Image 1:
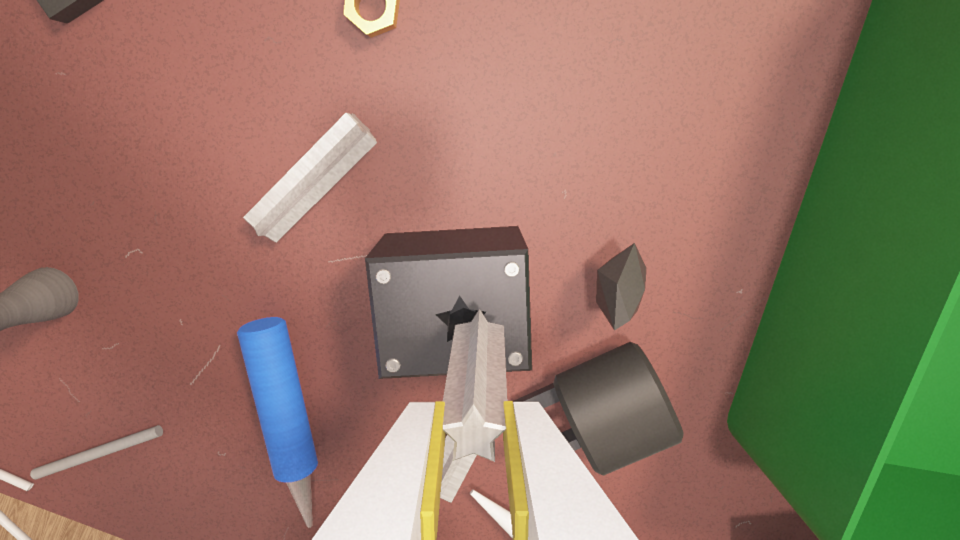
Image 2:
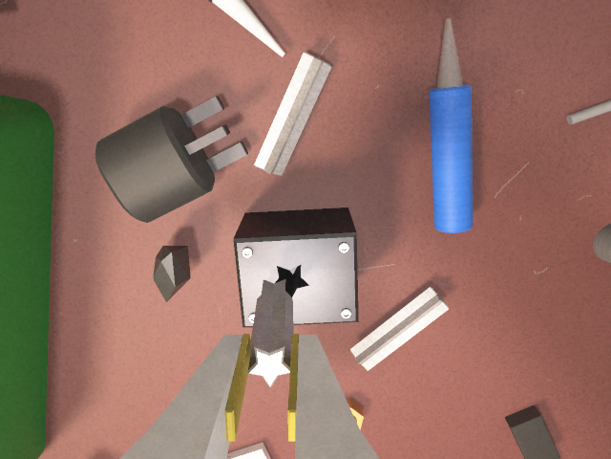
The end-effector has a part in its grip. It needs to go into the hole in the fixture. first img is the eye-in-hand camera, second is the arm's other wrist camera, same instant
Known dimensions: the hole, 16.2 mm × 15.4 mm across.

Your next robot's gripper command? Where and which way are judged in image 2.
Swing the part's tail end 2° away from the camera, pivoting on its tip. Twist it 3° counterclockwise, as seen from its tail end. Move the part 5.5 mm right and 1.2 mm toward the camera. Then guide it straight in.
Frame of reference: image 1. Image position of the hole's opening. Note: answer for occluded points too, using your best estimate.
(461, 320)
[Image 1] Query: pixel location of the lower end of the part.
(479, 331)
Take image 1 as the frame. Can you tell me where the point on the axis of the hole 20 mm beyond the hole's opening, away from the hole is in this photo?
(459, 346)
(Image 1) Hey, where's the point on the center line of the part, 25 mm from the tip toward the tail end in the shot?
(477, 371)
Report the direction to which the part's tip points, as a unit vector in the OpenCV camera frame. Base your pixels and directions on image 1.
[0.03, -0.30, 0.95]
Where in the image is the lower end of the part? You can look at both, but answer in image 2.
(274, 292)
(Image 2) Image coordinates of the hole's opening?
(289, 280)
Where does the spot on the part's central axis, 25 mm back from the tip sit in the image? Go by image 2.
(272, 321)
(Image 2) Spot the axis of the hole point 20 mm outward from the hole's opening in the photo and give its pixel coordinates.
(288, 302)
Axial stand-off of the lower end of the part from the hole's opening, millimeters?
10.7 mm
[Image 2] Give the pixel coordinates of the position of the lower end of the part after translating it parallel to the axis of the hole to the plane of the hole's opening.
(276, 281)
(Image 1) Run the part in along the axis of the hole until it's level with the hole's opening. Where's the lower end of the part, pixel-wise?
(479, 319)
